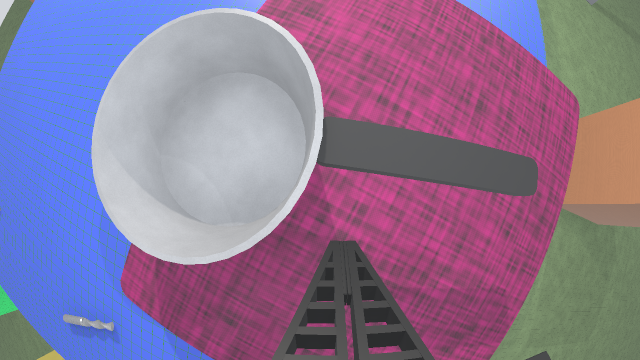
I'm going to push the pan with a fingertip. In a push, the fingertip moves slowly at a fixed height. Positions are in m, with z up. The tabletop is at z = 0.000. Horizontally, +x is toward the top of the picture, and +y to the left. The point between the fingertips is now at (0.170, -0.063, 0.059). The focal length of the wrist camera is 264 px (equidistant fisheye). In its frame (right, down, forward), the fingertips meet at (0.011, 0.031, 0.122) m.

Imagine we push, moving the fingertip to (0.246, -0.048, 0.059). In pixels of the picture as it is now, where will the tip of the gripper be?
(312, 89)

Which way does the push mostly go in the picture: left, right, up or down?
up

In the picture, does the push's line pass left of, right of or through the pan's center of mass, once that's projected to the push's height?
Right of it

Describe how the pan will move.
It slides, and turns counterclockwise by about 25° (seen from above).
